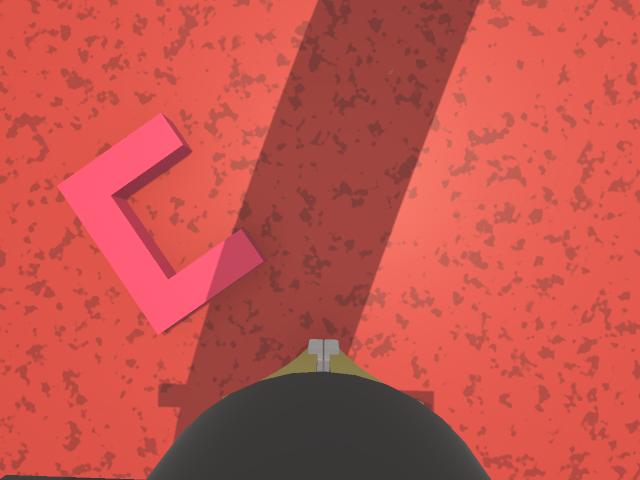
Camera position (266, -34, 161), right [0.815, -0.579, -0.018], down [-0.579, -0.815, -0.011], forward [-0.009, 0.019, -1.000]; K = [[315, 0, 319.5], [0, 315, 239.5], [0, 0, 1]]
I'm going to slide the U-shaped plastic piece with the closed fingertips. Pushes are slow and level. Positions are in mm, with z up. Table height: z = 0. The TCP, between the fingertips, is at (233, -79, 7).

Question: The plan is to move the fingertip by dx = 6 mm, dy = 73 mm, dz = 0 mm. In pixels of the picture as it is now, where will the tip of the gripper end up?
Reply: (247, 229)

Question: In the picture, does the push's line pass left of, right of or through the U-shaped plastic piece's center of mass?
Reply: Right of it

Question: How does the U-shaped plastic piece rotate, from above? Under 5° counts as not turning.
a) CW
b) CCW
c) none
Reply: b
